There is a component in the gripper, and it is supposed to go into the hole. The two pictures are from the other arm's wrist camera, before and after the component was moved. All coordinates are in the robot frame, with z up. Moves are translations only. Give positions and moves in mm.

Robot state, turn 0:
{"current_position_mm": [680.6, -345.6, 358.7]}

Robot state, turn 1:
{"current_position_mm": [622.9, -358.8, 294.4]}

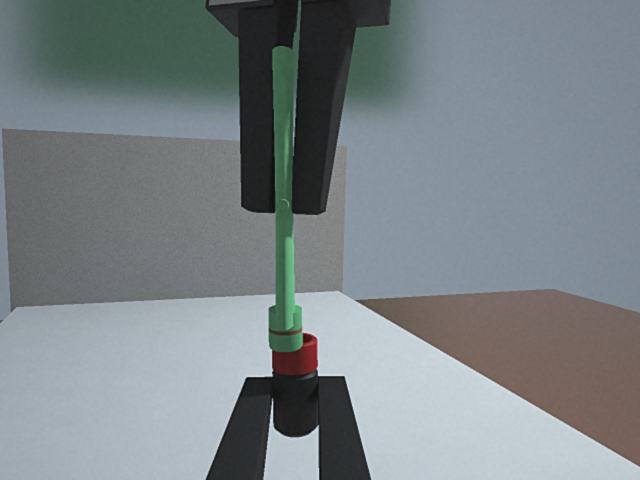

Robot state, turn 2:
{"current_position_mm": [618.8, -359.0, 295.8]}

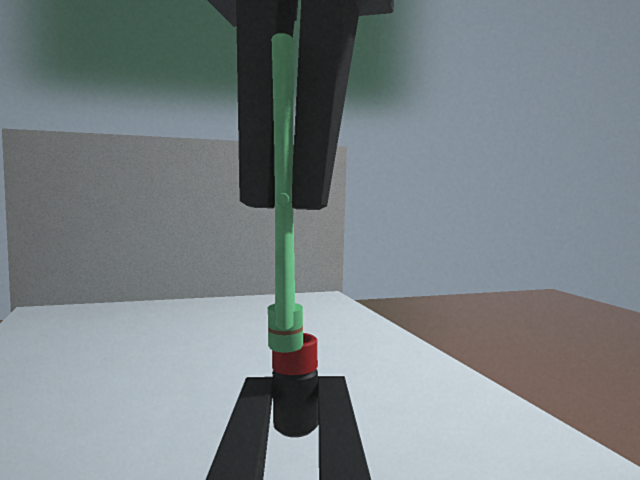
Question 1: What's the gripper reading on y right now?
-359.0 mm

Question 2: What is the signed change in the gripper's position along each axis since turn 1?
[-4.1, -0.2, 1.4]

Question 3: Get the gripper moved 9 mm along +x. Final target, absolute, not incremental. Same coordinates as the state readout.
[627.8, -359.0, 295.8]
